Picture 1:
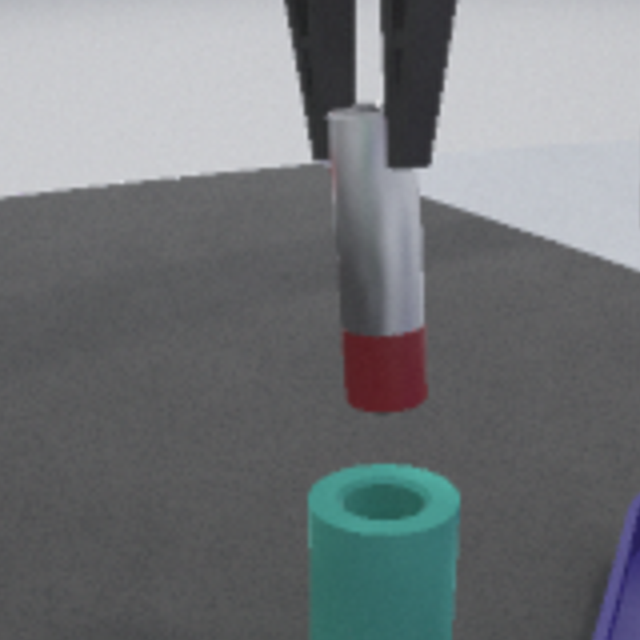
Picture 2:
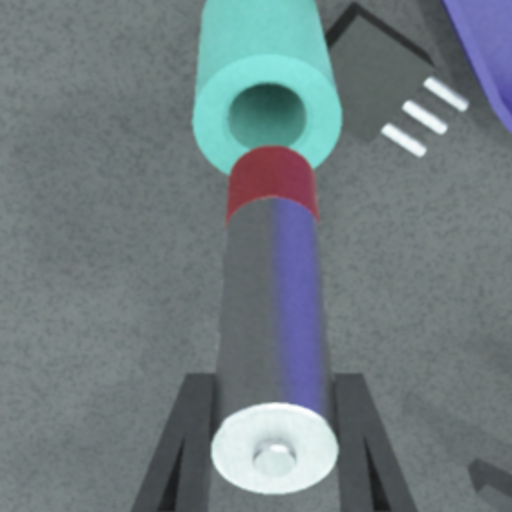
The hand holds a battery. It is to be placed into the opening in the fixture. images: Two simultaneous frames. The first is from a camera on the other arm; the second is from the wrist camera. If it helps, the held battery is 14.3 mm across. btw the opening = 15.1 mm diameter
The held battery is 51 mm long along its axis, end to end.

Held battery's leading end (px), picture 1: (386,398)
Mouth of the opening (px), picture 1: (384,497)
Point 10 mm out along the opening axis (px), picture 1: (385,447)
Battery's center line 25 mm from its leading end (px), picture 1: (379,259)
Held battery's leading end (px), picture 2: (271,179)
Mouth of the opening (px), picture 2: (267,121)
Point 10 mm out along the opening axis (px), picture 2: (269,150)
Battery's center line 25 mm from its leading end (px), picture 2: (273,289)
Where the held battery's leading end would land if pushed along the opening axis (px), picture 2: (267,120)
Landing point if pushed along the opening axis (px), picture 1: (385,497)
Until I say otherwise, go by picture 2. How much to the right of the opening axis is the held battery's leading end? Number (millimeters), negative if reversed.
0.0
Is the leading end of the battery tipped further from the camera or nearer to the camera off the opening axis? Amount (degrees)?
2 degrees nearer
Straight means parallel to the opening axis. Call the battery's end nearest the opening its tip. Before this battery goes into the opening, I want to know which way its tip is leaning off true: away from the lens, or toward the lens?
Toward the lens
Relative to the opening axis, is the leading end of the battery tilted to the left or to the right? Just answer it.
Right
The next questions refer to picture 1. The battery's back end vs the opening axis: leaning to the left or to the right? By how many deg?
3 degrees left
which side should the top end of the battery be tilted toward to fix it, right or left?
right
